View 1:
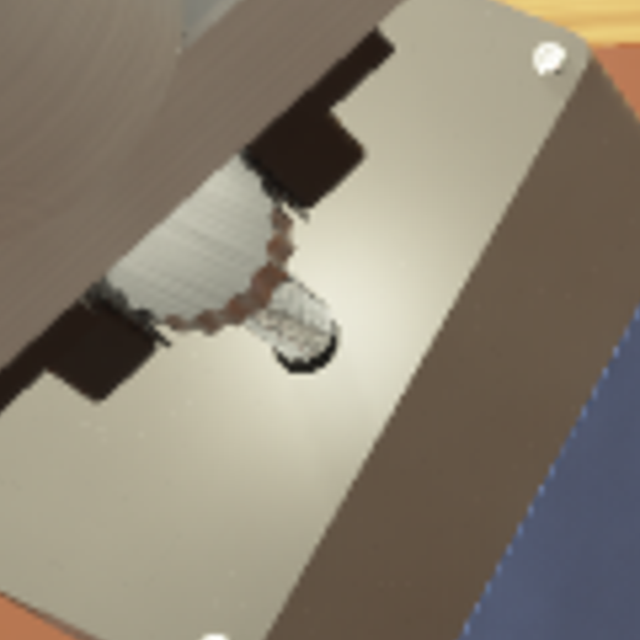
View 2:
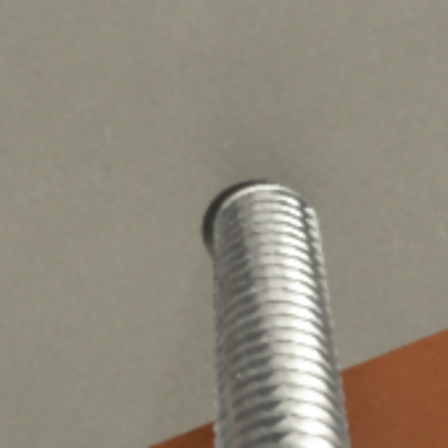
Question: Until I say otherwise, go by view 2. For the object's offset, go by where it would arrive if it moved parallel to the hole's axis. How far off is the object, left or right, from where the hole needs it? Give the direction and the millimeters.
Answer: 1 mm right
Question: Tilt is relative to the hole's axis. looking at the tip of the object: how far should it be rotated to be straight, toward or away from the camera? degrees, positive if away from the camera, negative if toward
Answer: +8°
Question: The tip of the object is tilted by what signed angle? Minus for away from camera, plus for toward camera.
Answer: +8°
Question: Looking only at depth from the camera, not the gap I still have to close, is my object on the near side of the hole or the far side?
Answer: It's on the near side.
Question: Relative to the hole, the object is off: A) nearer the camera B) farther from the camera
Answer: A
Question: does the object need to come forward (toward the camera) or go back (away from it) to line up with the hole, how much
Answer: back, 1 mm
